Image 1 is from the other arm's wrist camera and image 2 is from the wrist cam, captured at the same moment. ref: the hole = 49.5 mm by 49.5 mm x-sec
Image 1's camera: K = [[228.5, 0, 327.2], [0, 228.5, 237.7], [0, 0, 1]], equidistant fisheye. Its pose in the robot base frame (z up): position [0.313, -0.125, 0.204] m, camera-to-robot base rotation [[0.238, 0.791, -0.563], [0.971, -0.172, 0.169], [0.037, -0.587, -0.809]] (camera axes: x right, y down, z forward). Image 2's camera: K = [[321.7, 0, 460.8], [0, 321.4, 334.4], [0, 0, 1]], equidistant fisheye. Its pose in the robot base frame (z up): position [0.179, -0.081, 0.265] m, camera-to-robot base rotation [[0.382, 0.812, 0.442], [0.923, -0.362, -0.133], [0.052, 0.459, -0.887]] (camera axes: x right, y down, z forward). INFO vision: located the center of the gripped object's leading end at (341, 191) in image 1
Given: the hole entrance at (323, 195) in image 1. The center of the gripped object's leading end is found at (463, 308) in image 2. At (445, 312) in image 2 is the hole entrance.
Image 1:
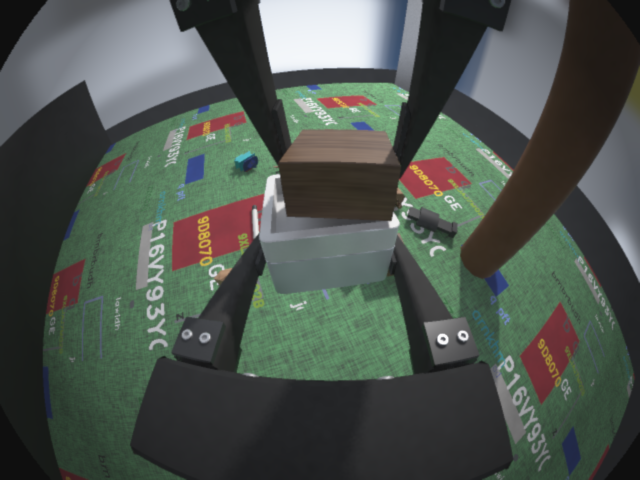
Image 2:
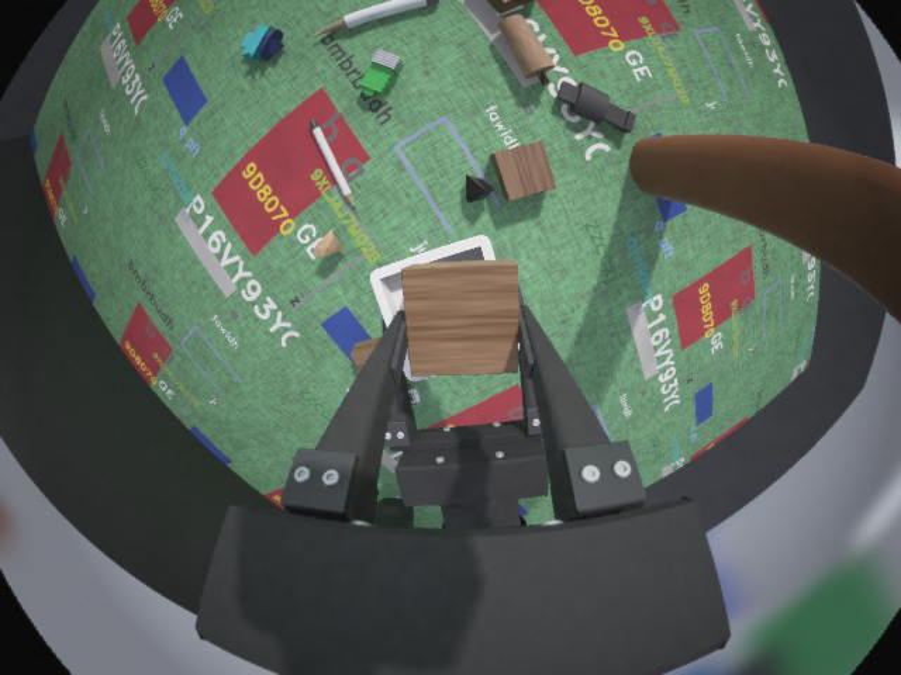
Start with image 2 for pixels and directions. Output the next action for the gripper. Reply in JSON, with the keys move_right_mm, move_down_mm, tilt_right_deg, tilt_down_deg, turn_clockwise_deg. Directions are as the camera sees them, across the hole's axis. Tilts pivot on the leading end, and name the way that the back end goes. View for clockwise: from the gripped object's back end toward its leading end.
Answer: {"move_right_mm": -8.8, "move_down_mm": 2.1, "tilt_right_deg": 1, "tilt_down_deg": -1, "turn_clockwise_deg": -15}
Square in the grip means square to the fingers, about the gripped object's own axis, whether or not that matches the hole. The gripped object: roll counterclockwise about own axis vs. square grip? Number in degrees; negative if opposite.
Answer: 0
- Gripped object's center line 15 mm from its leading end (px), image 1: (341, 163)
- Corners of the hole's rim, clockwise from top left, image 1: (274, 178), (358, 170), (388, 220), (270, 233)
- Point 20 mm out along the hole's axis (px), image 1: (322, 157)
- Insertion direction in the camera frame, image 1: [0.01, 0.74, 0.67]
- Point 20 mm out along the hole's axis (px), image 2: (441, 322)
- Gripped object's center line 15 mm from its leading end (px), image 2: (462, 316)
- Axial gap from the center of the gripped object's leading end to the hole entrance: 1 mm
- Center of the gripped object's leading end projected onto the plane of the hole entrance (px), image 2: (464, 308)
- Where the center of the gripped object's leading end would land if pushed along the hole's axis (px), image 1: (341, 194)
